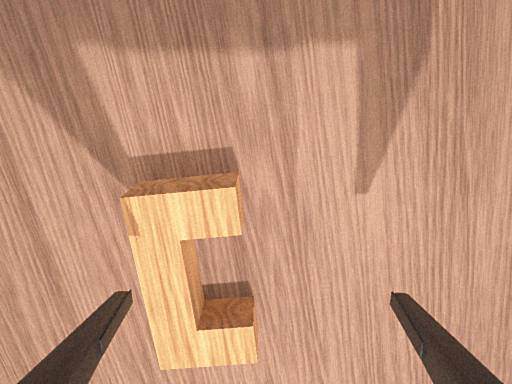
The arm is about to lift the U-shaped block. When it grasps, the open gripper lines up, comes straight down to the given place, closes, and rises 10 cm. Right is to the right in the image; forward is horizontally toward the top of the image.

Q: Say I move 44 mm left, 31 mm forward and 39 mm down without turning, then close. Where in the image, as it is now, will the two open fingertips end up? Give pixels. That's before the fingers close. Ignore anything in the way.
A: (60, 188) and (274, 189)

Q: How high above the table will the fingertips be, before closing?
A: 17 mm

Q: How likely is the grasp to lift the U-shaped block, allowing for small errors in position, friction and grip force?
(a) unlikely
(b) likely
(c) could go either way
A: c

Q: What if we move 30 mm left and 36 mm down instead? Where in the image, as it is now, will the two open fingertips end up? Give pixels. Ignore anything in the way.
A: (96, 252) and (302, 253)
